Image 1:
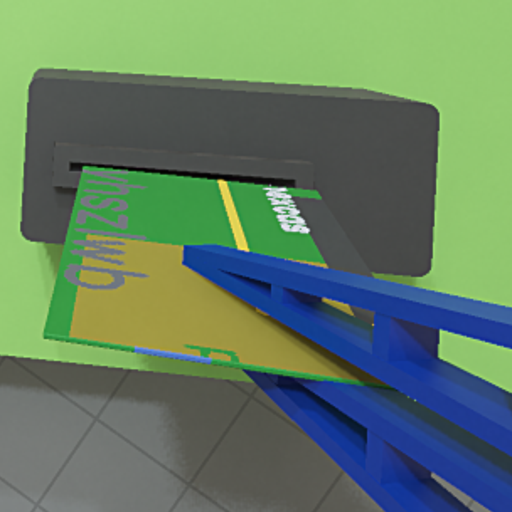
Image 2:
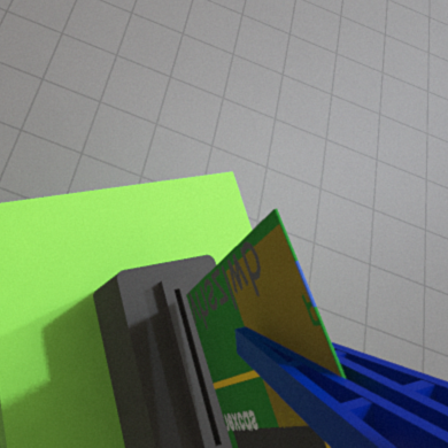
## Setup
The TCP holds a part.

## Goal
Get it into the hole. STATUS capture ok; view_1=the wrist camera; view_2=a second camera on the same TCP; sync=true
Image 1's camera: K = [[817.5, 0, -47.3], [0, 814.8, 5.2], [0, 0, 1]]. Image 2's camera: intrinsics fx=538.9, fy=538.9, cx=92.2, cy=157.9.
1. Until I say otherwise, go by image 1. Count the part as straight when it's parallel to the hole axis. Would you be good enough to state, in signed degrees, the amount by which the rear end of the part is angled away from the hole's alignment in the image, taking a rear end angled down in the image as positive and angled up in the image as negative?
+6°
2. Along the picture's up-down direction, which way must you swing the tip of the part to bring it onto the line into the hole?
Downward
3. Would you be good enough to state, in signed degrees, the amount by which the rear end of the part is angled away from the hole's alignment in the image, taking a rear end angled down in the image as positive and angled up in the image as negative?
+6°
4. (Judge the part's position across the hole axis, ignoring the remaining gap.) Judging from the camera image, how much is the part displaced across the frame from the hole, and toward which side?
2.5 mm toward the right
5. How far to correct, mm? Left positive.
2.5 mm
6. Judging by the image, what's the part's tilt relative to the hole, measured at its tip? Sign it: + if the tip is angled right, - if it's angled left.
6°
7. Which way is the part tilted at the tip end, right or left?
Right
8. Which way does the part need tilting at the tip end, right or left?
Left
